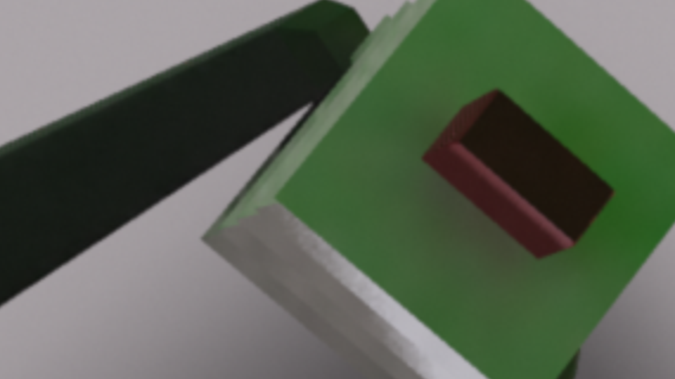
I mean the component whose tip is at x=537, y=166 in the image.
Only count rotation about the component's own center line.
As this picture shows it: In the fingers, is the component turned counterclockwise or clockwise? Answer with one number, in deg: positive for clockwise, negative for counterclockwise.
-16
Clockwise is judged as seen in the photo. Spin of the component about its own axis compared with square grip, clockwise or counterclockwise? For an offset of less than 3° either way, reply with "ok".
counterclockwise
